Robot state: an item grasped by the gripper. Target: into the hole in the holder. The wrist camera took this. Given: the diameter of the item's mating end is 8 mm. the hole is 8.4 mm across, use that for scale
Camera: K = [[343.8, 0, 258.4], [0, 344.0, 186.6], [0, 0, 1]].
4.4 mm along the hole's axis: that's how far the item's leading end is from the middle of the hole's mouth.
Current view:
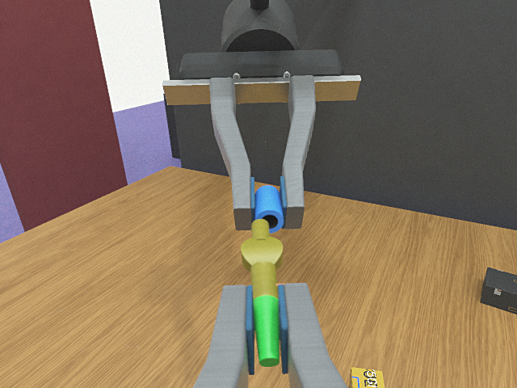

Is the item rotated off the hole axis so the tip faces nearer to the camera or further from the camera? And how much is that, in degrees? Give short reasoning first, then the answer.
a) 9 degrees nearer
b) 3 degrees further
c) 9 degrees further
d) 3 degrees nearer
If it were straight, the item would be seen about 36° from end-on
It's seen about 45° from end-on
Its rear end leans 45 - 36 = 9° further from the camera, so its tip points nearer to the camera
Answer: a
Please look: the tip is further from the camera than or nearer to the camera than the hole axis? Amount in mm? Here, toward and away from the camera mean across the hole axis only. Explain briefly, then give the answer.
Tip at (260, 224), hole at (269, 221)
Gap along the axis ≈ 4.4 mm
Pushed straight in, it lands at (259, 219)
Its miss has a component of 3.1 px nearer to the camera
Scale that way ≈ 1.71 px/mm
Offset = 3.1 / 1.71 = 1.8 mm
Answer: Nearer, 1.8 mm
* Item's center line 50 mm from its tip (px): (266, 325)
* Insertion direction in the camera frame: [-0.02, -0.49, 0.87]
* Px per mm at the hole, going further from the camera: 1.7
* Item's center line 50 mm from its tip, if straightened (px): (263, 310)
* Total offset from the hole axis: 4.8 mm
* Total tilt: 10 degrees
